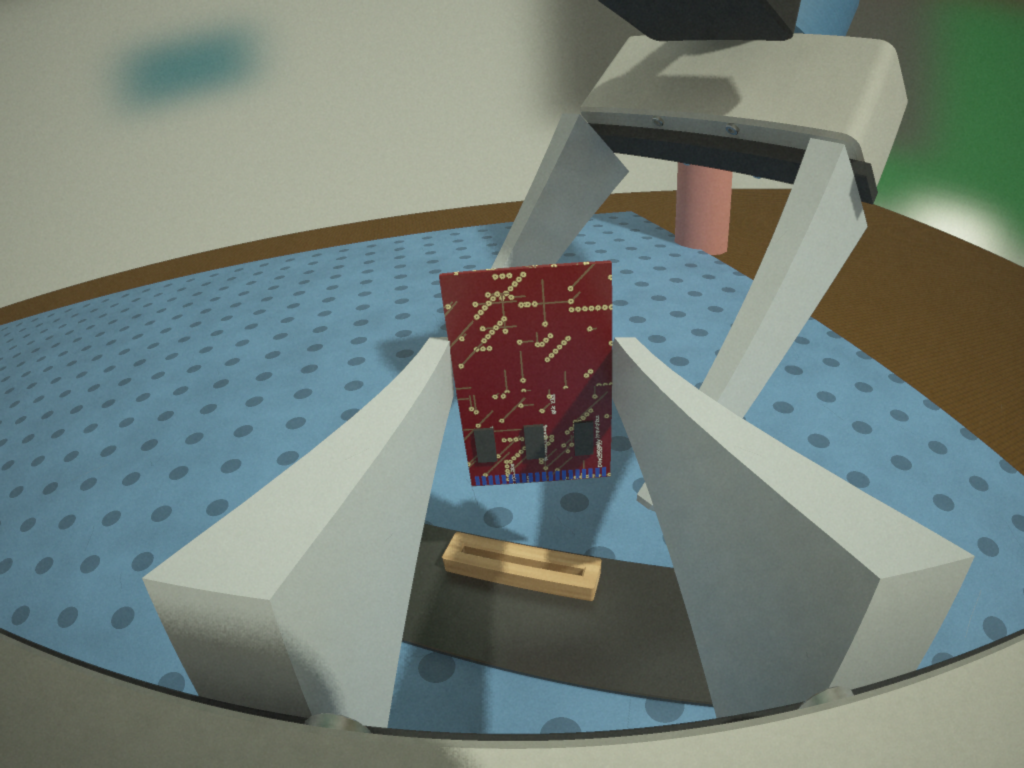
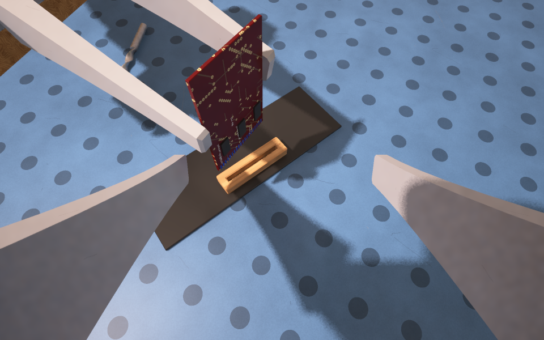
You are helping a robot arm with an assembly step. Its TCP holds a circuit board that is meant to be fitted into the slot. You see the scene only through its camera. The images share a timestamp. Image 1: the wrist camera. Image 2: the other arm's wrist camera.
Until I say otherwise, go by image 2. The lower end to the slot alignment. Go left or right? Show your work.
Lower end at (241, 144), slot at (252, 162)
Gap along the axis ≈ 36.2 mm
Pushed straight in, it lands at (246, 170)
Its miss has a component of 7.8 px left
Scale that way ≈ 1.4 px/mm
Offset = 7.8 / 1.4 = 5.6 mm
Answer: right
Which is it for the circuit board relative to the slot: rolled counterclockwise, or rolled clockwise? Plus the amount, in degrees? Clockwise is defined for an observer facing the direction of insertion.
18° counterclockwise
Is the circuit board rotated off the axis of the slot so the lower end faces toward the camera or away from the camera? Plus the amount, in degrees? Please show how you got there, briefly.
If it were straight, the circuit board would be seen about 32° from end-on
It's seen about 32° from end-on
Its back end leans 32 - 32 = 0°
Answer: 0°
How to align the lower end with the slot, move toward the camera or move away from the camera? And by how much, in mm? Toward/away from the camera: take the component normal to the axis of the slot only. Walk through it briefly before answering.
Image 2: lower end at (241, 144), slot at (252, 162)
Image 1: lower end at (540, 480), slot at (520, 559)
Let g be the gap along the axis, d the offset away from image 2's camera, and s the offset to the right in image 2
s ≈ -5.6 mm
In image 2 it looks 11.4 mm out along the axis: 0.46 g + 0.89 d + 0.03 s = 11.4
In image 1 it looks 23.3 mm out along the axis: 0.65 g - 0.5 d + 0.57 s = 23.3
Solving: g = 36.3 mm, d = -5.8 mm
Answer: 5.8 mm away
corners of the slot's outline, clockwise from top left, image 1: (463, 544), (583, 567), (581, 574), (460, 550)
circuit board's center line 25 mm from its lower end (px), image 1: (536, 412)
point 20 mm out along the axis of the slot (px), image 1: (517, 519)
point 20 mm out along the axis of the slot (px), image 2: (250, 148)
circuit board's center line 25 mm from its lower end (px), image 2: (237, 117)
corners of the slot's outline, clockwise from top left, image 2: (226, 177), (275, 144), (277, 147), (228, 181)
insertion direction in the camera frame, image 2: [-0.01, 0.43, 0.90]
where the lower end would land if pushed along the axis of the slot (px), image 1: (544, 558)
